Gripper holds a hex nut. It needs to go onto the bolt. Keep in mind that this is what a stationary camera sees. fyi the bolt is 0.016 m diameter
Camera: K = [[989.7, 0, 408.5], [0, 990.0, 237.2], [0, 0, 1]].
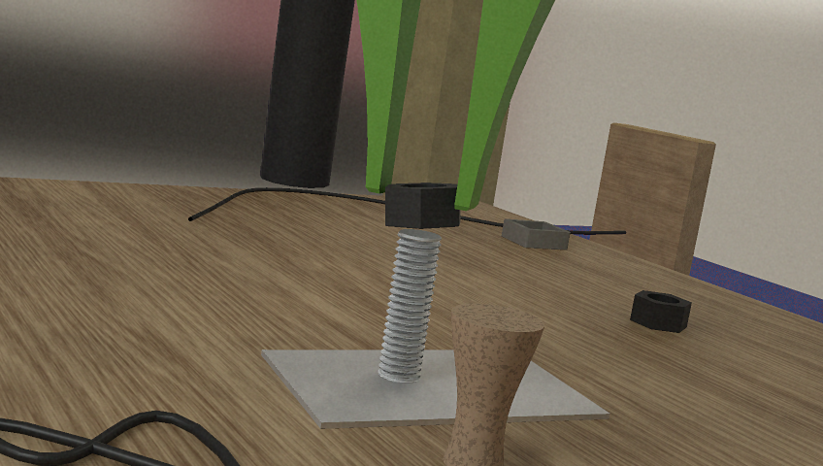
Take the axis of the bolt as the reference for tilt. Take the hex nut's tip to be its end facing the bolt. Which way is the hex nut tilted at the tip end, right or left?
Right
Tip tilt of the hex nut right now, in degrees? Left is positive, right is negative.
-8.6°
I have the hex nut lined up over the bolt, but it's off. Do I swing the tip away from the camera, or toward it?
Away from the camera.
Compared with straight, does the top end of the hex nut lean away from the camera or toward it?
away
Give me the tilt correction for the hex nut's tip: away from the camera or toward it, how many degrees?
Away from the camera, 3.3°
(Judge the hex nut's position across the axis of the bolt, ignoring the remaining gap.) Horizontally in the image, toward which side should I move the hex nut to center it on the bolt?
The left.
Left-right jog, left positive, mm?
1 mm
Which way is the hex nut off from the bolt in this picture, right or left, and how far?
Right, 1 mm
